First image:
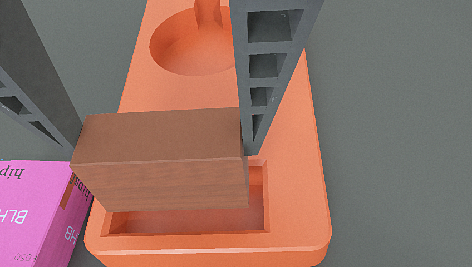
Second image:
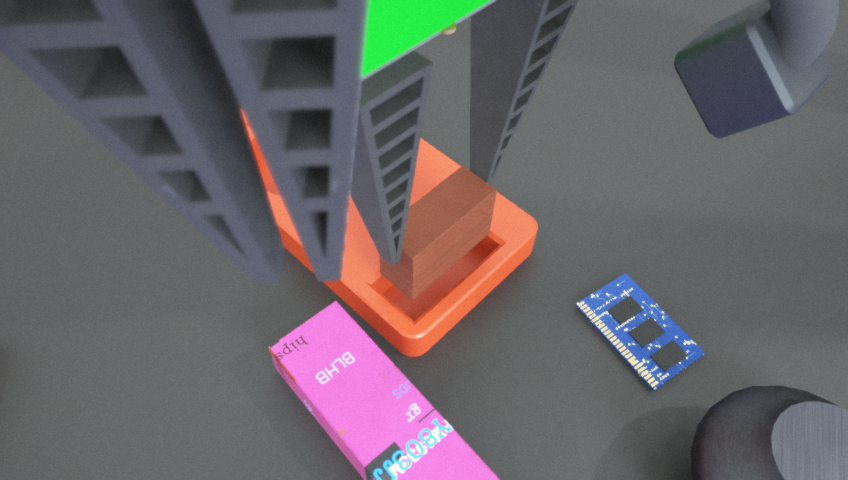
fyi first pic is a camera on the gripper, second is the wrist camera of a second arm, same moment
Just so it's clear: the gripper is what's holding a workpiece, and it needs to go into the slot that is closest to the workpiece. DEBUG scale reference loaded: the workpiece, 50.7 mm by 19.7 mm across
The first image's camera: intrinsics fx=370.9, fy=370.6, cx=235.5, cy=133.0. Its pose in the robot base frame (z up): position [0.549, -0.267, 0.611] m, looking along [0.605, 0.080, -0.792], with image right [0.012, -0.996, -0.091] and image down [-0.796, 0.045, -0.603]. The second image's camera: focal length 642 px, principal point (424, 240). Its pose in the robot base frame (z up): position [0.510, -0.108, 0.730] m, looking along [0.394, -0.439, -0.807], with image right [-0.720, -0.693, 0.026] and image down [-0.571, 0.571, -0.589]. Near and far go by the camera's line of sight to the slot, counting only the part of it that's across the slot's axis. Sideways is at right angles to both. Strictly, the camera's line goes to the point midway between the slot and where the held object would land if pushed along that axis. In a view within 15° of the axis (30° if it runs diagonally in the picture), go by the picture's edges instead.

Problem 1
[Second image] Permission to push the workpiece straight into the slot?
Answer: Yes. It's lined up and straight, so guide it straight in.

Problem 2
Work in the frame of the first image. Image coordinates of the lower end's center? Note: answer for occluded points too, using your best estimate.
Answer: (180, 186)

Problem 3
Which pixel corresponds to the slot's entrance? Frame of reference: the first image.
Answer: (187, 196)

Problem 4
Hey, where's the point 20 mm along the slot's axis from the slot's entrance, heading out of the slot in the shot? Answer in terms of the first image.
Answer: (176, 168)

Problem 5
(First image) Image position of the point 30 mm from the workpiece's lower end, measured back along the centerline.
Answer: (159, 137)

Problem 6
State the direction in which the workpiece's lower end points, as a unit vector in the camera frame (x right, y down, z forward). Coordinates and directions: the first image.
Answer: [0.09, 0.60, 0.79]

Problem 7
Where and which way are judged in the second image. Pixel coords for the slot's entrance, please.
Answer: (437, 261)

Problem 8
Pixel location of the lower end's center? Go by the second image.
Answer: (436, 253)

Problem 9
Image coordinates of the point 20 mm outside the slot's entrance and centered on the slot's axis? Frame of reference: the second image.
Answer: (439, 235)

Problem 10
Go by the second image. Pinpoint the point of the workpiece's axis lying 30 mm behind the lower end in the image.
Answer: (439, 212)

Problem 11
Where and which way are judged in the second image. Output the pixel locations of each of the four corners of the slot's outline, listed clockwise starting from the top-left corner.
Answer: (371, 281), (457, 210), (500, 242), (414, 319)

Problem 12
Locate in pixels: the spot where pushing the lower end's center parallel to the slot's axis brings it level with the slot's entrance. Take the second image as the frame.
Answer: (435, 263)

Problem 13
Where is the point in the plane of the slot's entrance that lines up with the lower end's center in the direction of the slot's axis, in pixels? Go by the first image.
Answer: (184, 195)
